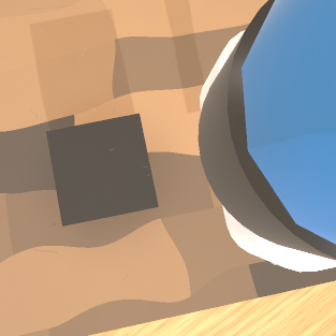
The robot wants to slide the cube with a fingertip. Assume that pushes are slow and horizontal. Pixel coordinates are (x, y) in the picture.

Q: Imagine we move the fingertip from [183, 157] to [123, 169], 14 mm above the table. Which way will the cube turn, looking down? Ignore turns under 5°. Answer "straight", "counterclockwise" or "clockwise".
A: straight
